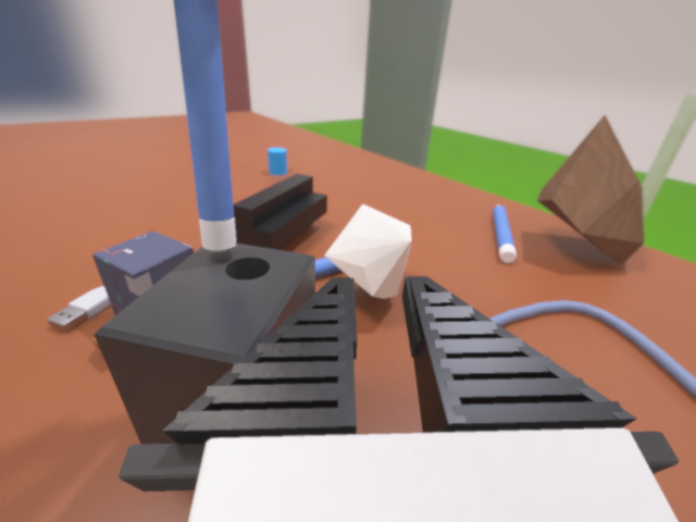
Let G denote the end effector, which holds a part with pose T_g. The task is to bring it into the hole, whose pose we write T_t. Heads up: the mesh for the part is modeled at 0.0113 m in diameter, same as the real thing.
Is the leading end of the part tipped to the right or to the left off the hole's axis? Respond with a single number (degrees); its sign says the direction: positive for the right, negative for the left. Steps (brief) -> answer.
Leading end at (219, 247)
50 mm back along its center line: (204, 89)
If it were straight, that would be at (194, 89)
The difference has a component of 8.9 px to the right
At about 3.71 px/mm, that's 8.9 / 3.71 = 2.4 mm
Its back end leans asin(2.4 / 50) = 3° that way, so its leading end points to the left
Final answer: -3

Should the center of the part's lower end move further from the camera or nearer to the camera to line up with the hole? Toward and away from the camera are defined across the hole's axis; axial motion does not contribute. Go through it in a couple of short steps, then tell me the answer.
Leading end at (219, 247), hole at (247, 268)
Gap along the axis ≈ 3.6 mm
Pushed straight in, it lands at (221, 256)
Its miss has a component of 15.4 px further from the camera
Scale that way ≈ 1.43 px/mm
Offset = 15.4 / 1.43 = 10.8 mm
Final answer: Nearer

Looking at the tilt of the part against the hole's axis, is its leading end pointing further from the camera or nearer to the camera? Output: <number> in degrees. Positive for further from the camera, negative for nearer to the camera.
-7

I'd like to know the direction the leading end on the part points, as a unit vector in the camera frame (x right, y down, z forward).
[-0.05, 0.92, 0.39]

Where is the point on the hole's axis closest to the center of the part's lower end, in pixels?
(246, 258)
